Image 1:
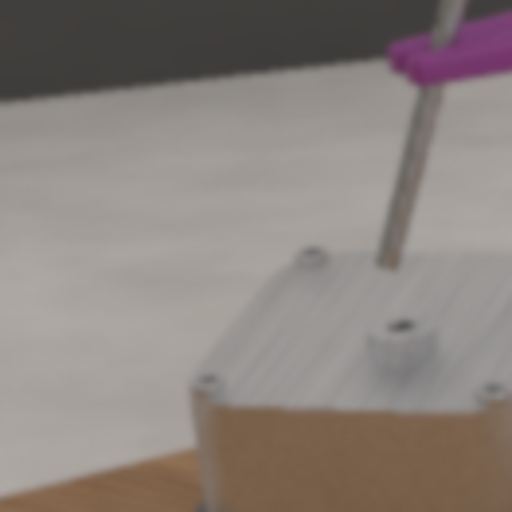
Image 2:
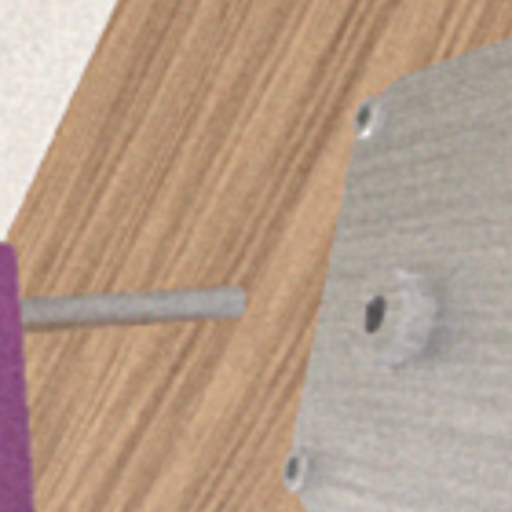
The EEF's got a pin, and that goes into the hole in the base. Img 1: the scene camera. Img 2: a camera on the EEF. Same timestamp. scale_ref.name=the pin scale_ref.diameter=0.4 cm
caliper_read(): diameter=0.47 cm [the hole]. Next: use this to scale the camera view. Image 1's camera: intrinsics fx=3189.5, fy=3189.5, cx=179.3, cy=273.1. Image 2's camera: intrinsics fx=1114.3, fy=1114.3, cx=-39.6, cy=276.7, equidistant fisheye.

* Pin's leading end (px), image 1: (386, 266)
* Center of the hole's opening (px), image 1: (400, 325)
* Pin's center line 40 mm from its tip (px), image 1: (447, 30)
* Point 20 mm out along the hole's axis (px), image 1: (387, 215)
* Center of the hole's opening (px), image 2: (373, 313)
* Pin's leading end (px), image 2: (235, 301)
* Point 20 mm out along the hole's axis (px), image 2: (230, 271)
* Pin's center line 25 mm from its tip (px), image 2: (59, 313)
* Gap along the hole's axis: 15 mm
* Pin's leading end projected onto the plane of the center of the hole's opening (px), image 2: (334, 329)
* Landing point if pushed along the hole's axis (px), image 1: (396, 348)

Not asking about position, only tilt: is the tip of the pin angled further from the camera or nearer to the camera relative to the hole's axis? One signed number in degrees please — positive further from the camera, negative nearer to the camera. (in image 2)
16.5

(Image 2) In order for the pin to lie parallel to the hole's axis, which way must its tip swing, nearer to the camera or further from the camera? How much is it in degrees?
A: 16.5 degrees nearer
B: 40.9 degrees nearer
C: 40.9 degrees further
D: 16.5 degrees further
A

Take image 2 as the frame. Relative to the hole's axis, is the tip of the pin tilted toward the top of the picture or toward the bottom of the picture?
Up

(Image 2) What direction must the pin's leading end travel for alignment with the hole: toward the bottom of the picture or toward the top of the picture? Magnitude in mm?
Up, 3 mm

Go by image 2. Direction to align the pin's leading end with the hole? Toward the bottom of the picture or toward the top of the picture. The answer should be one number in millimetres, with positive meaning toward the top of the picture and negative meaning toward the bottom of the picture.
3

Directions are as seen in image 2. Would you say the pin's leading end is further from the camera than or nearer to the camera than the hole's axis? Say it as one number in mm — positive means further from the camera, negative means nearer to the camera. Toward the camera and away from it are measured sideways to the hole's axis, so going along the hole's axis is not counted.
8

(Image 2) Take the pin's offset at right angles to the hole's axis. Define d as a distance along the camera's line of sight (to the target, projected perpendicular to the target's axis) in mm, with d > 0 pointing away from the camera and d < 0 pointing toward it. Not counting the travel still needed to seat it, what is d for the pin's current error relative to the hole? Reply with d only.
8
